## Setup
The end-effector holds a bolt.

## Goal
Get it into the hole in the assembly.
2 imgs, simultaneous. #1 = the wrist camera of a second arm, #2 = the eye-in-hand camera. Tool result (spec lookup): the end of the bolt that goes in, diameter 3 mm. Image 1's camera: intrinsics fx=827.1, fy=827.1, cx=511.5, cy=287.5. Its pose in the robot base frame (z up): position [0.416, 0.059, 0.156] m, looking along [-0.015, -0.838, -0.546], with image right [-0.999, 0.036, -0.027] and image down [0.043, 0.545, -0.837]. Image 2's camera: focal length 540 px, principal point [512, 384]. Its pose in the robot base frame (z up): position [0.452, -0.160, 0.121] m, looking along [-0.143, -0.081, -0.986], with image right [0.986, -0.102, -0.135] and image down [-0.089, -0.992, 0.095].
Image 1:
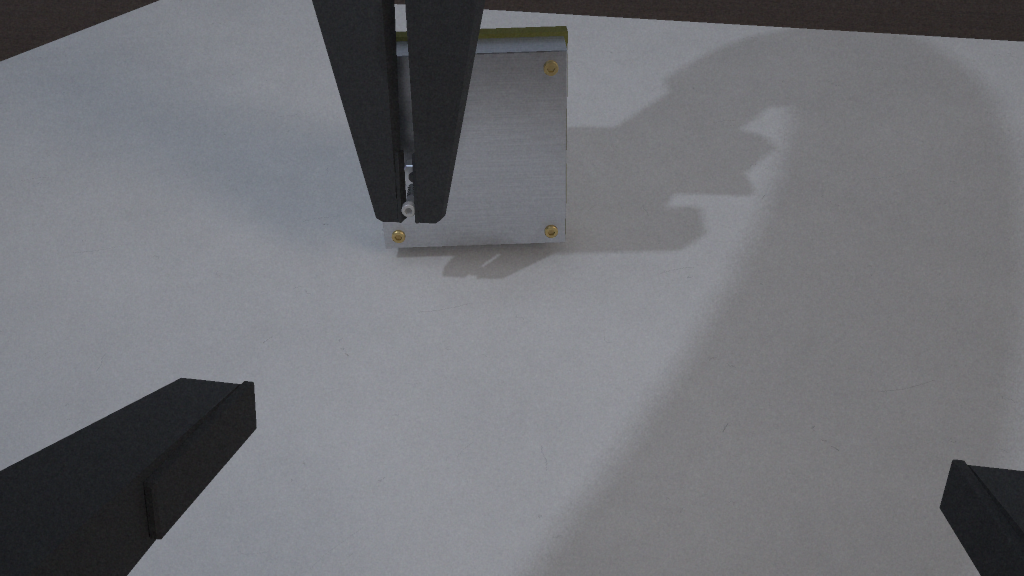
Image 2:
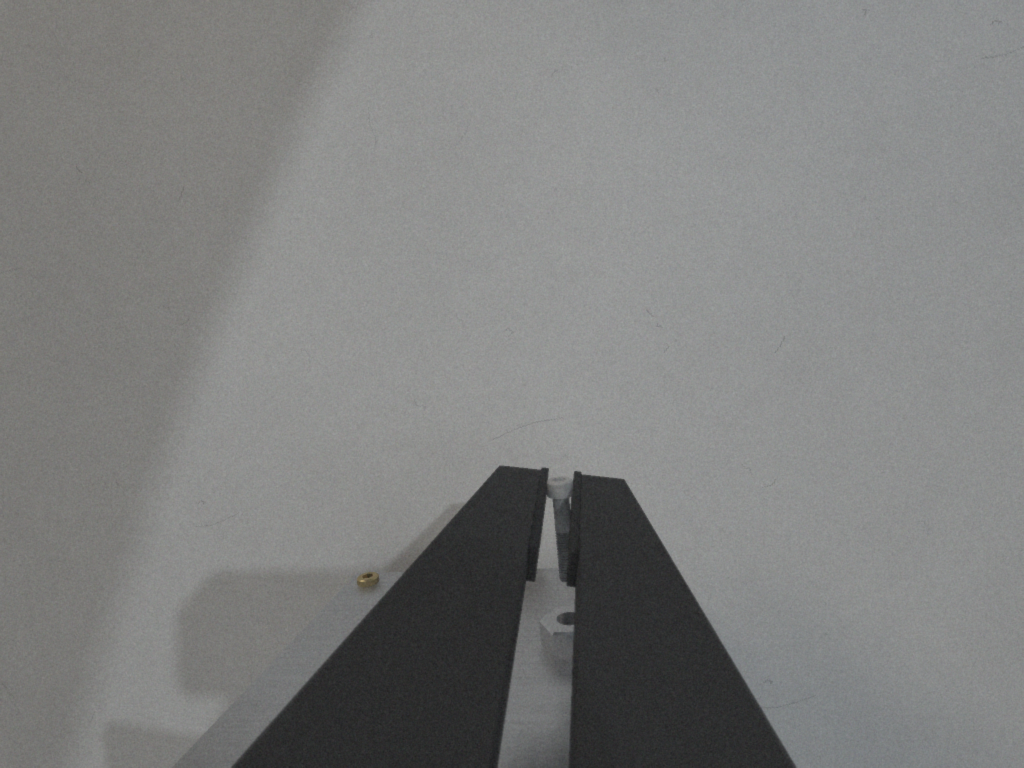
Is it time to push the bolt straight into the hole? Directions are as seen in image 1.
Yes. It's lined up and straight, so guide it straight in.
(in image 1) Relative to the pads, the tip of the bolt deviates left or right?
left
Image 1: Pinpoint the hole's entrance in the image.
[414, 177]
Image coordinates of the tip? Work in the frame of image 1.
[412, 187]
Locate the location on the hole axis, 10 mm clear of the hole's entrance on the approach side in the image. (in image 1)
[412, 189]
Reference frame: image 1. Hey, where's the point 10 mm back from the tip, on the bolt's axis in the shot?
[410, 200]
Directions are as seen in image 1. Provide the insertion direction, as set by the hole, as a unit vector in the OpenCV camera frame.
[-0.02, -0.55, 0.84]
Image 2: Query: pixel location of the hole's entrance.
[569, 618]
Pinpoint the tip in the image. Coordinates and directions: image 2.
[567, 579]
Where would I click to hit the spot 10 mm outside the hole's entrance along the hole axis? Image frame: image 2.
[564, 563]
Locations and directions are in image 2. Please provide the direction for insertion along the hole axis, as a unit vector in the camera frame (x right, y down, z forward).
[0.09, 0.99, 0.08]
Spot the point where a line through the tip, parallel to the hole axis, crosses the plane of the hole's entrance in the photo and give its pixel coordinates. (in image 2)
[570, 617]
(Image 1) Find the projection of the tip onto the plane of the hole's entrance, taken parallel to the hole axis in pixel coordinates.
[414, 178]
